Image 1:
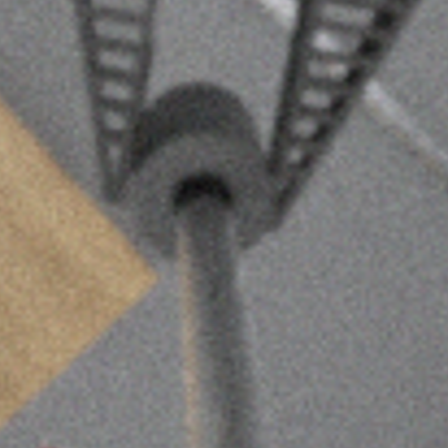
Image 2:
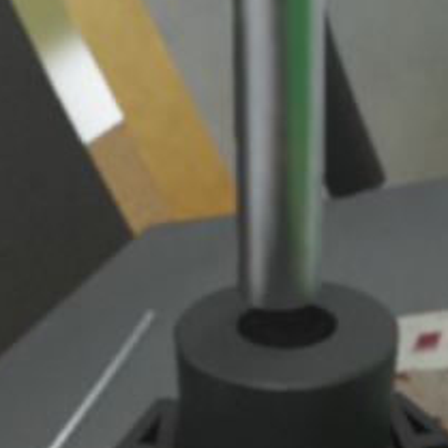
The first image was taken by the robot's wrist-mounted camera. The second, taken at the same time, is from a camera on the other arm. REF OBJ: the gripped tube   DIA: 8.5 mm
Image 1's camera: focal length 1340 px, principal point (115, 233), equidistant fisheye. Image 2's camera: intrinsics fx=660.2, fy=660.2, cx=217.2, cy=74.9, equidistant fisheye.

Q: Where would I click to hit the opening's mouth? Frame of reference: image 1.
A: (203, 201)

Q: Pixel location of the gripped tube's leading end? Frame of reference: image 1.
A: (204, 222)

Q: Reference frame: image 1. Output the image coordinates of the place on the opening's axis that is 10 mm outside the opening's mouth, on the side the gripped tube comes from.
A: (204, 221)

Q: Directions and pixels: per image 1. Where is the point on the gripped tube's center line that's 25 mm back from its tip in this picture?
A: (210, 272)

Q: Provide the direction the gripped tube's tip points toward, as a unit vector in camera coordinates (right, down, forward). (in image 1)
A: [0.03, -0.29, 0.96]

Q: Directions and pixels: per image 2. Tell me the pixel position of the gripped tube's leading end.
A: (278, 289)

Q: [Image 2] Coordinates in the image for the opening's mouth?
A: (286, 323)

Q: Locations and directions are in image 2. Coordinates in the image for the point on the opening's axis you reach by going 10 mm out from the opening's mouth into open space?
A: (287, 232)

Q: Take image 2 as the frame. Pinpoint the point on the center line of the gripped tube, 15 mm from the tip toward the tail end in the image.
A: (278, 150)

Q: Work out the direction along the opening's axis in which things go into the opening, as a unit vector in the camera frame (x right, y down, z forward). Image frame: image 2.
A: [0.03, 0.99, 0.12]

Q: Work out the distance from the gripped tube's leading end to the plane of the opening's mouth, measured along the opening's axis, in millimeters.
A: 2.7

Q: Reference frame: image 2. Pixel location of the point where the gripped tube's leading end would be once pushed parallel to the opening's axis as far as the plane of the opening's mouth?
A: (278, 312)

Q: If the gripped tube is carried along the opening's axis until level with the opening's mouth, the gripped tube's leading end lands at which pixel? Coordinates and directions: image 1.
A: (204, 216)

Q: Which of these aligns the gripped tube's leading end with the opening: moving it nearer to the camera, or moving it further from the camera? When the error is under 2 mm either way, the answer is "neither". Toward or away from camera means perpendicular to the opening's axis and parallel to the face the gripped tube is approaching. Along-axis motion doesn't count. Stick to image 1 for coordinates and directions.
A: Nearer

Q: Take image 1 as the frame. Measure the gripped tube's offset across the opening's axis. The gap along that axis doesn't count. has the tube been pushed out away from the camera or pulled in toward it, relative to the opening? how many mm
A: pushed out away from the camera, 2.6 mm

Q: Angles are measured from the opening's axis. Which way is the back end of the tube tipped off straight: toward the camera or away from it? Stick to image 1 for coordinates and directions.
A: The back end is tipped toward the camera.

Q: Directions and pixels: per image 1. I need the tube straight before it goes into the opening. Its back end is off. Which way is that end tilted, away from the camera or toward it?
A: Toward the camera.

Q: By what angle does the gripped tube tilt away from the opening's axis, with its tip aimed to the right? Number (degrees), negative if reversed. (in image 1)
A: 0
